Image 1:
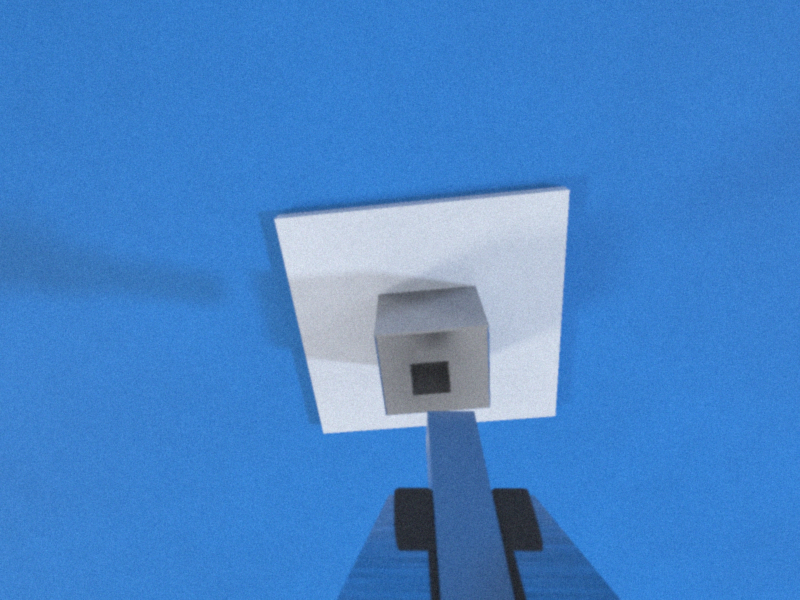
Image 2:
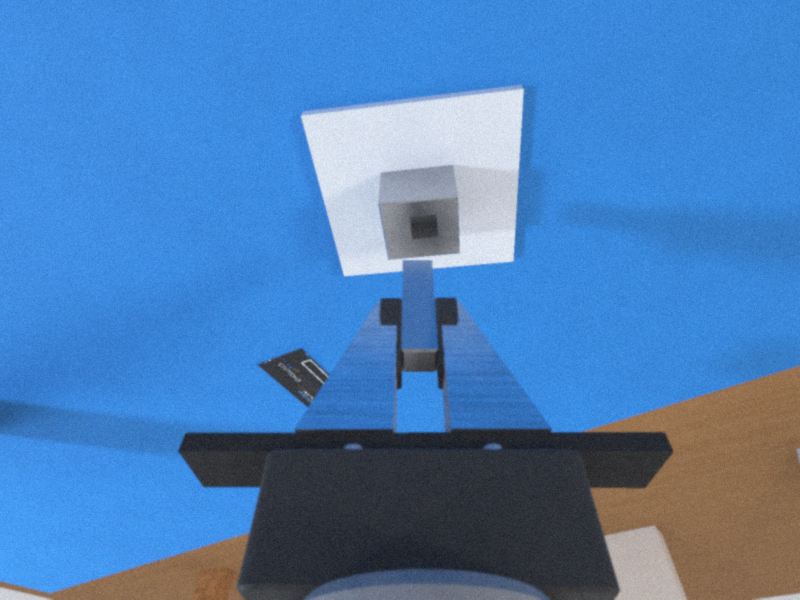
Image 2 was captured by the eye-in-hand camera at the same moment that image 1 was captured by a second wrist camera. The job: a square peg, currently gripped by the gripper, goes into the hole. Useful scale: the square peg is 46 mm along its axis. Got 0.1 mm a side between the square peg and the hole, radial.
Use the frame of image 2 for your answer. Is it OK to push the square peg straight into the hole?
Not yet. Twist the square peg 5.8° anticlockwise, as seen from its back end. Move the square peg 3.3 mm to the right and 3.2 mm nearer to the camera. Then push it straight in.
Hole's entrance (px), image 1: (430, 378)
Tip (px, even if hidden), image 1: (449, 427)
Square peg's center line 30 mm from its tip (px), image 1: (464, 539)
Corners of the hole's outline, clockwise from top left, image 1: (409, 363), (448, 360), (450, 392), (412, 395)
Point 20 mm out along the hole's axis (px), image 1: (434, 425)
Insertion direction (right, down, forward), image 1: [0.00, -0.45, 0.90]
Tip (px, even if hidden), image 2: (417, 270)
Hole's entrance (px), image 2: (423, 227)
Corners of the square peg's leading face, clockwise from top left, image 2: (404, 260), (430, 260), (429, 279), (404, 279)
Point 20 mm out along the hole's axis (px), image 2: (425, 256)
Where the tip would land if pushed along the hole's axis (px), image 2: (416, 233)
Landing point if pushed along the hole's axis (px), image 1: (441, 369)

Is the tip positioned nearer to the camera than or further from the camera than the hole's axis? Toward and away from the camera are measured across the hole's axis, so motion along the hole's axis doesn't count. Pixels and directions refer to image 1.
Nearer

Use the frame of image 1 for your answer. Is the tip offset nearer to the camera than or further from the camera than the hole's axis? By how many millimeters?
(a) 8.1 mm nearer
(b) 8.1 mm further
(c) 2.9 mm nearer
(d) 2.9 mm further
c
